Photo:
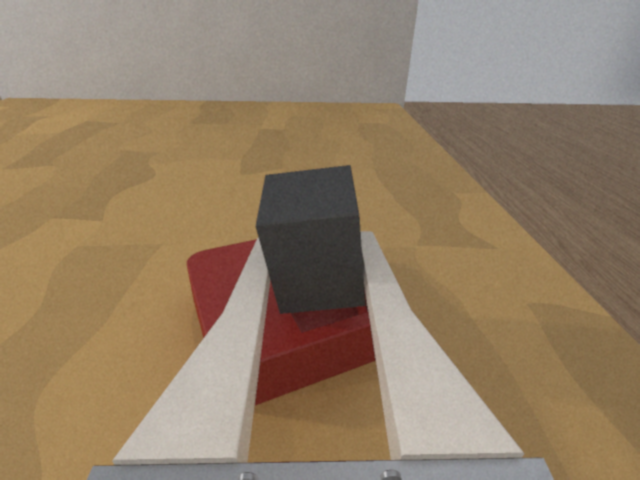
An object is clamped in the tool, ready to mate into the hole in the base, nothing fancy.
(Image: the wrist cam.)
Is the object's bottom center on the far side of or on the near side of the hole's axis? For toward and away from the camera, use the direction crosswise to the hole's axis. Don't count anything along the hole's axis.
near side
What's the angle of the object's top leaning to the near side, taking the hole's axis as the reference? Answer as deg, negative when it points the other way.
7
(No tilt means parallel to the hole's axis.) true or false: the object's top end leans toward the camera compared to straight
true
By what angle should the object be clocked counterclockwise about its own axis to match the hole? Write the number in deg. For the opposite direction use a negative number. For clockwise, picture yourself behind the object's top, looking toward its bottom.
24
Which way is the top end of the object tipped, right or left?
It's tipped left.
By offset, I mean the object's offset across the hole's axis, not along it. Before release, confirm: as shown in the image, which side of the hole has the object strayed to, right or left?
Left
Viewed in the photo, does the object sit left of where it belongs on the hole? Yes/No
Yes
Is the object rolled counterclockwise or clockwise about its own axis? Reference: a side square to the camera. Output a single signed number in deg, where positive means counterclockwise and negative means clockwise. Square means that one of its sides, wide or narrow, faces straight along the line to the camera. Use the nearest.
-5
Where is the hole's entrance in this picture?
[326, 289]
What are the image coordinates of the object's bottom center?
[321, 280]
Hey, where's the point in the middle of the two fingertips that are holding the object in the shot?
[316, 237]
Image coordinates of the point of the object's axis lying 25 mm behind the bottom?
[315, 242]
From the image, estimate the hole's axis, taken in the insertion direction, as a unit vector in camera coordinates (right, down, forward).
[-0.03, 0.85, 0.53]
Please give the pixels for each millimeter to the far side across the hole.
1.2
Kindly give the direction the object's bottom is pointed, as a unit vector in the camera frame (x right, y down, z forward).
[0.12, 0.78, 0.62]
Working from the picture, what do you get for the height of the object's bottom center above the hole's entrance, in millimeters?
8.4 mm
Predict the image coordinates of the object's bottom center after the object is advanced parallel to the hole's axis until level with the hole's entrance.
[321, 293]
